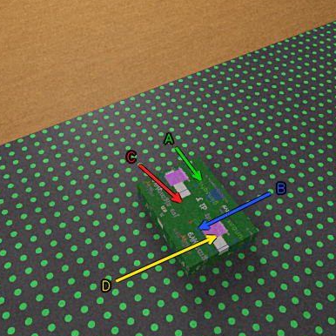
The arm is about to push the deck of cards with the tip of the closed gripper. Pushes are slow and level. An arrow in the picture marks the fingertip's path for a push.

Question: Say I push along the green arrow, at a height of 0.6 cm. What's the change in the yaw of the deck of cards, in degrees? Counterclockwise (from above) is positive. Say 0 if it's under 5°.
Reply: -9
